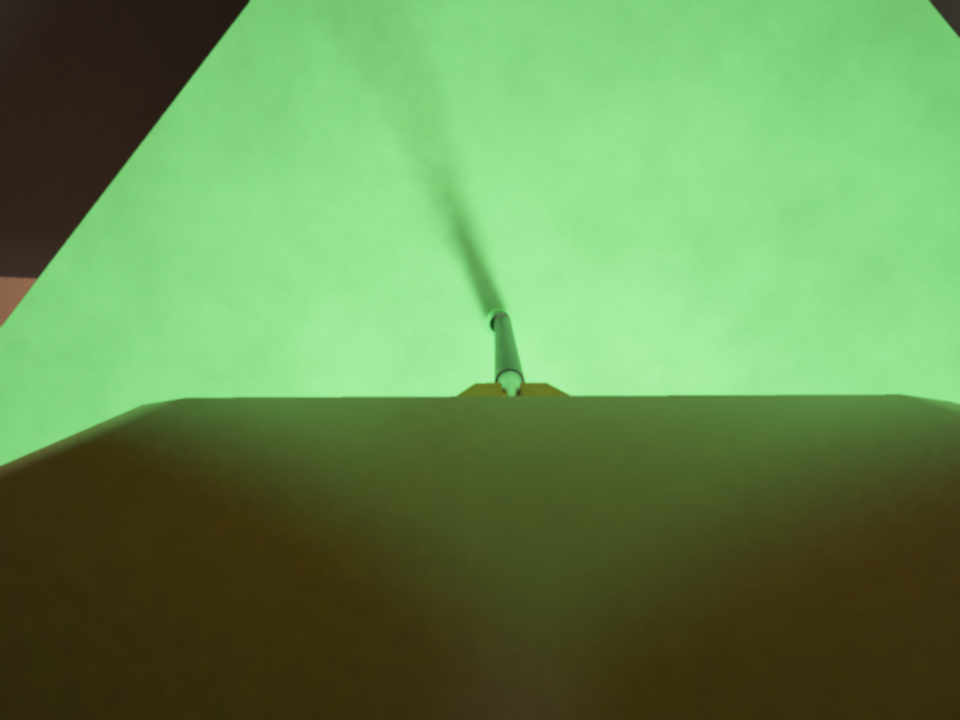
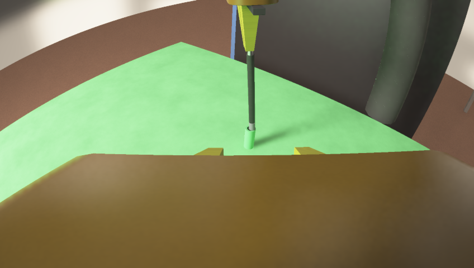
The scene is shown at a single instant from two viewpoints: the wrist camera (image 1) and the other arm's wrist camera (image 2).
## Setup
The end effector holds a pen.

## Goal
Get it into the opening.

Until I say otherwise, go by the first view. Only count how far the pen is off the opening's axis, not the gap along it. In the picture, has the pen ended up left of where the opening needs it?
No

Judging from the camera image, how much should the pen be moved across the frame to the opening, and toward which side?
2.0 mm toward the left

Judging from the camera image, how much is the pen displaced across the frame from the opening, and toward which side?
2.0 mm toward the right

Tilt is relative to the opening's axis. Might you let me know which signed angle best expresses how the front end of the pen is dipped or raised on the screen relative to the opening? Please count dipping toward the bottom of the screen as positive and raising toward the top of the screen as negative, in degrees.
-6°

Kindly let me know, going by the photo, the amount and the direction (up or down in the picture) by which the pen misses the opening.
Up, 1.9 mm

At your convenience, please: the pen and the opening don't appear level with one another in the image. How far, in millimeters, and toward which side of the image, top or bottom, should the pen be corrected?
Toward the bottom, 1.9 mm

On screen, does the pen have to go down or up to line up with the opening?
Down
